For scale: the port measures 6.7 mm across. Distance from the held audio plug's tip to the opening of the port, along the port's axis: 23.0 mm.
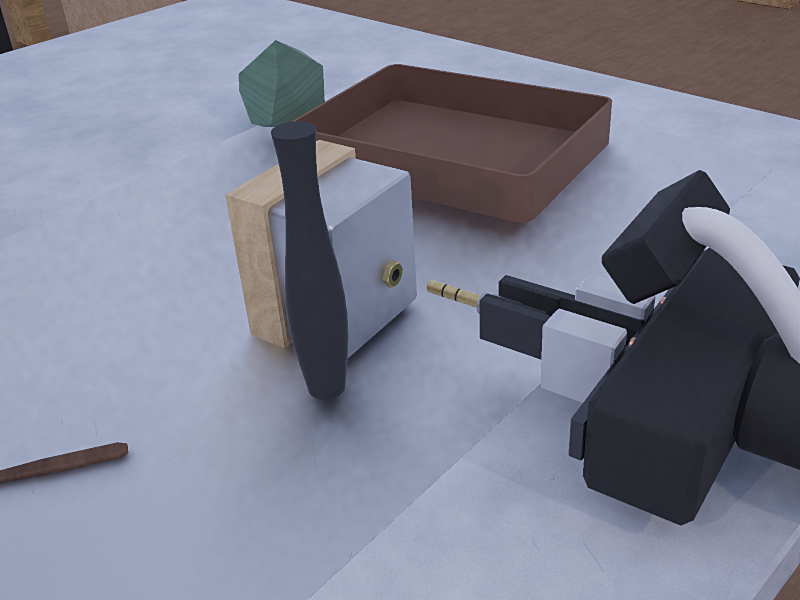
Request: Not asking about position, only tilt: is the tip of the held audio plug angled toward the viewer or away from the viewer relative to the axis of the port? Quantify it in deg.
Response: 0°

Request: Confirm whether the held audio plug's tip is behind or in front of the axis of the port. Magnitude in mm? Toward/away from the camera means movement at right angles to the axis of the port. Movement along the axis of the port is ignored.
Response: in front, 5 mm

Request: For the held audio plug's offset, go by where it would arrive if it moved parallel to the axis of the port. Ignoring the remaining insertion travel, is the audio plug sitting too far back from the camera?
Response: No.

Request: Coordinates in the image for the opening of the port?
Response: (395, 275)

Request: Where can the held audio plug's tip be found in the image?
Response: (429, 285)

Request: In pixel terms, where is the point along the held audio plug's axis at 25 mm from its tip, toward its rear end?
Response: (473, 299)

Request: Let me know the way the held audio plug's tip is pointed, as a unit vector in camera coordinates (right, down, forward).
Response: [-0.82, -0.27, 0.50]

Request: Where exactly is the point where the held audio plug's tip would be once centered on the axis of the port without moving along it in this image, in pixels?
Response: (433, 287)

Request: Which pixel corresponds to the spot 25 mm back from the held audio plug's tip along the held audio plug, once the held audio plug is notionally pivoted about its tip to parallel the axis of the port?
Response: (473, 299)

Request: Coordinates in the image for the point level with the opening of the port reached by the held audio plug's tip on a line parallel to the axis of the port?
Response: (390, 273)
